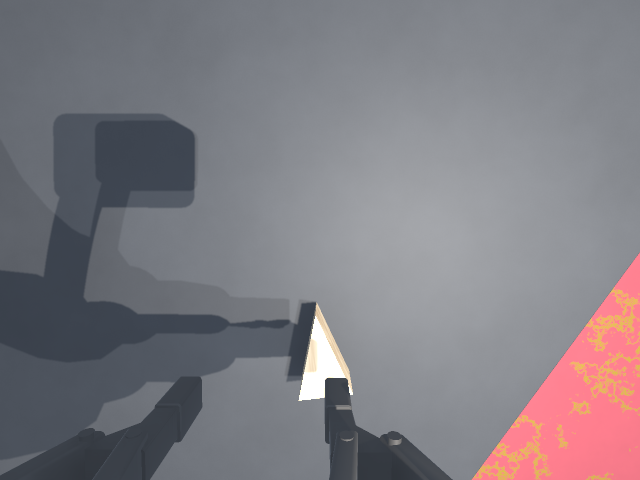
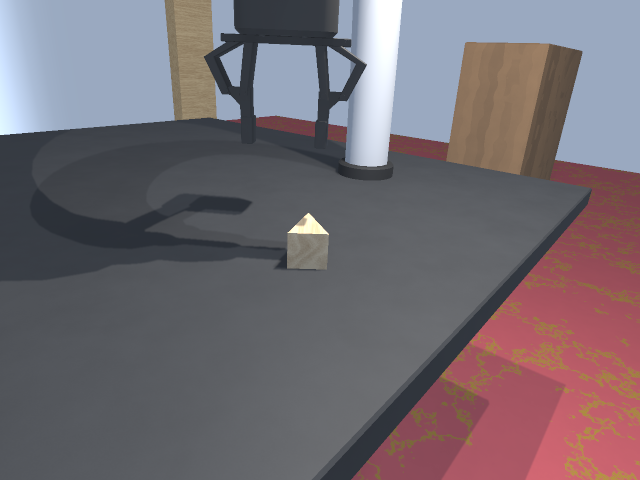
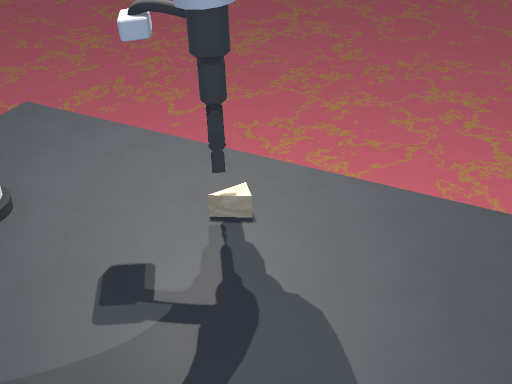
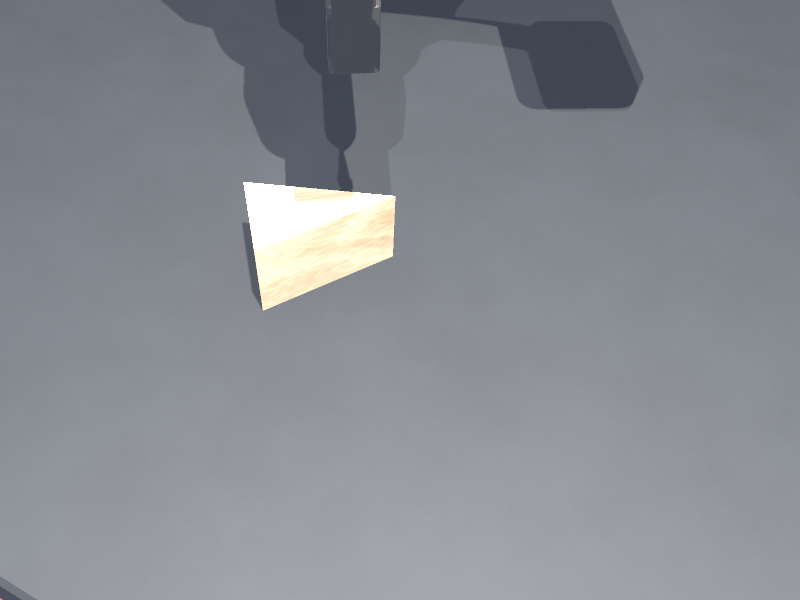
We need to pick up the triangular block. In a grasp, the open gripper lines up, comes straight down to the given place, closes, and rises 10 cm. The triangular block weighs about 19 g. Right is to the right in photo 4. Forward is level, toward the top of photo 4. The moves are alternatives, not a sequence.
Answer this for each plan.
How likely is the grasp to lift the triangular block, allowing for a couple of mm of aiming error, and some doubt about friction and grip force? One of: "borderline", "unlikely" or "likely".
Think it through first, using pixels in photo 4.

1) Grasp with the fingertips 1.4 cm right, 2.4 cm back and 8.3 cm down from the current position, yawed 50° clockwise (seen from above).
Open fingertips: [331, 271] and [431, 198]
Their height above the table: 1.8 cm
Way in: clear.
The fingers overlap it by 1.6 cm from their tips.
They meet a corner or a slope.
That's too steep for friction to hold.
Answer: unlikely

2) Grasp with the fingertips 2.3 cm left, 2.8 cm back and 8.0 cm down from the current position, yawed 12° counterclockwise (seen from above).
Open fingertips: [271, 183] and [302, 286]
Their height above the table: 2.1 cm
Way in: clear.
The fingers overlap it by 1.3 cm from their tips.
Width at the pads: 3.0 cm
Once gripped, the pads press on it about 20° from head-on.
Weight: about 19 g
Center of mass: [301, 240], 0.5 cm horizontally from the middle of where it's gripped
The pads can hold that.
Answer: likely

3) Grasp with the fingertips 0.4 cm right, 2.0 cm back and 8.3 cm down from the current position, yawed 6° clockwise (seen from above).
Open fingertips: [356, 279] and [362, 176]
Their height above the table: 1.7 cm
Way in: clear.
The fingers overlap it by 1.6 cm from their tips.
Width at the pads: 1.2 cm
Once gripped, the pads press on it about 20° from head-on.
Weight: about 19 g
Center of mass: [301, 240], 2.2 cm horizontally from the middle of where it's gripped
The pads can hold that.
Answer: likely

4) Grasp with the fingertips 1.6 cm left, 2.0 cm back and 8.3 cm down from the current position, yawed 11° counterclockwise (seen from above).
Open fingertips: [293, 176] and [324, 275]
Their height above the table: 1.7 cm
Way in: clear.
The fingers overlap it by 1.6 cm from their tips.
Width at the pads: 2.4 cm
Once gripped, the pads press on it about 20° from head-on.
Weight: about 19 g
Center of mass: [301, 240], 0.4 cm horizontally from the middle of where it's gripped
The pads can hold that.
Answer: likely

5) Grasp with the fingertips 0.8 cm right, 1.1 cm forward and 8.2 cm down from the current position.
Open fingertips: [366, 123] and [376, 215]
Their height above the table: 1.9 cm
Way in: a finger hits the triangular block at [359, 204].
Answer: unlikely

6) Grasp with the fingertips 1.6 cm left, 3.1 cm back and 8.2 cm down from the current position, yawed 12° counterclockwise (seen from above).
Open fingertips: [289, 193] and [321, 297]
Their height above the table: 1.9 cm
Way in: clear.
The fingers overlap it by 1.5 cm from their tips.
Width at the pads: 2.6 cm
Once gripped, the pads press on it about 20° from head-on.
Weight: about 19 g
Center of mass: [301, 240], 0.1 cm horizontally from the middle of where it's gripped
The pads can hold that.
Answer: likely

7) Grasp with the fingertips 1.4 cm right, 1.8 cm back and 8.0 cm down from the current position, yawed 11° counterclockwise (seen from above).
Open fingertips: [367, 170] and [406, 269]
Their height above the table: 2.0 cm
Way in: clear.
The fingers overlap it by 1.4 cm from their tips.
Width at the pads: 0.4 cm
Once gripped, the pads press on it about 20° from head-on.
Weight: about 19 g
Center of mass: [301, 240], 3.2 cm horizontally from the middle of where it's gripped
The pads can hold that.
Answer: likely

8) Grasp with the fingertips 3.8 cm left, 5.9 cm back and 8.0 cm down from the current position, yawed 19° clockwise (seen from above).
Open fingertips: [207, 358] and [262, 242]
Their height above the table: 2.1 cm
Way in: a finger hits the triangular block at [276, 221].
Answer: unlikely
